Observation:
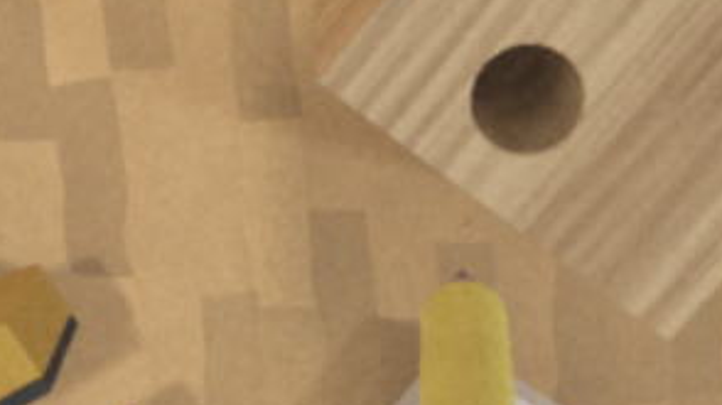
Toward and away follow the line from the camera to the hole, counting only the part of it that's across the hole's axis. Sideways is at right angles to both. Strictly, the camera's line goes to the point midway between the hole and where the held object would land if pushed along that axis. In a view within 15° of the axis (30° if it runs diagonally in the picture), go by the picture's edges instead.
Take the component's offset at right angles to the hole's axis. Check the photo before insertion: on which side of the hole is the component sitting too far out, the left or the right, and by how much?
The left, 15.2 mm

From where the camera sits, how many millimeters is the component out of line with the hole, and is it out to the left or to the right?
15.2 mm, to the left

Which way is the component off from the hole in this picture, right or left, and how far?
Left, 15.2 mm

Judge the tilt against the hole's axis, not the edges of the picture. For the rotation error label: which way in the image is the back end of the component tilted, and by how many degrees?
Left, 5°

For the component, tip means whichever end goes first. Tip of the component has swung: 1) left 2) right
2

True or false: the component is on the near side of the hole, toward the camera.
False

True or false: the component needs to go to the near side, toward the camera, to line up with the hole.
True
